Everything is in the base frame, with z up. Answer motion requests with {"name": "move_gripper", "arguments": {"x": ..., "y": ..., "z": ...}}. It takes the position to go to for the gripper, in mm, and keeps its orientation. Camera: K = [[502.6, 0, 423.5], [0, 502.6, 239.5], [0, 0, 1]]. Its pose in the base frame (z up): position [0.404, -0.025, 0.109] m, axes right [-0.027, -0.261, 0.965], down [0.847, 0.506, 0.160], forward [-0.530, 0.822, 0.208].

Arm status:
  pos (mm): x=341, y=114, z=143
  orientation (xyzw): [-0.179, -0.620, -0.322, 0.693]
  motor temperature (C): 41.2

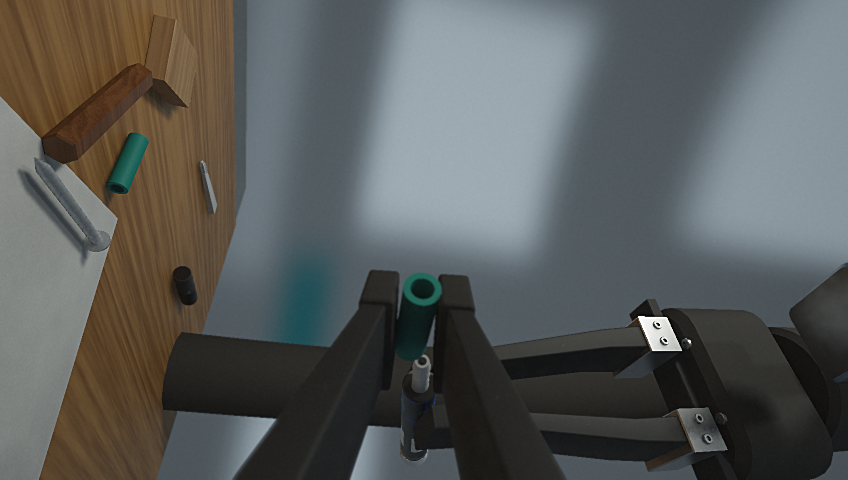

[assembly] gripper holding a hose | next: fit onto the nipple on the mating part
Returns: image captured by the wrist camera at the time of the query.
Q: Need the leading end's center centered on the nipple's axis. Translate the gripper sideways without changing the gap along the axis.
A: {"name": "move_gripper", "arguments": {"x": 341, "y": 113, "z": 147}}
